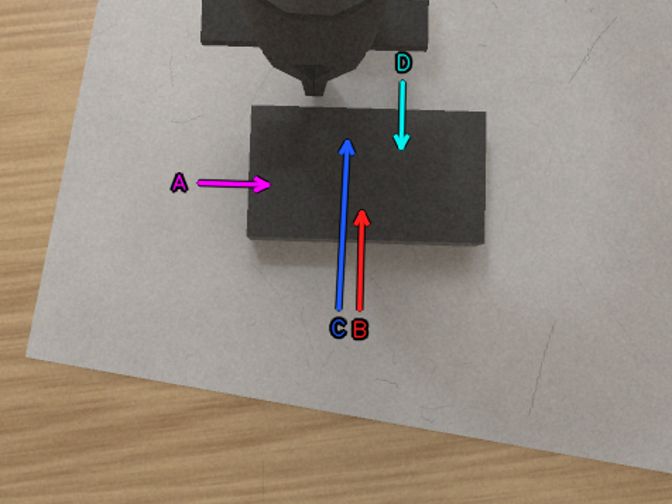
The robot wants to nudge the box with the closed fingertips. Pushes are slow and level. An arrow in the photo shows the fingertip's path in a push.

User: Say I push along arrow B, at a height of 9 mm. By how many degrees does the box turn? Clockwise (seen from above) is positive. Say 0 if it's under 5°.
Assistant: 0
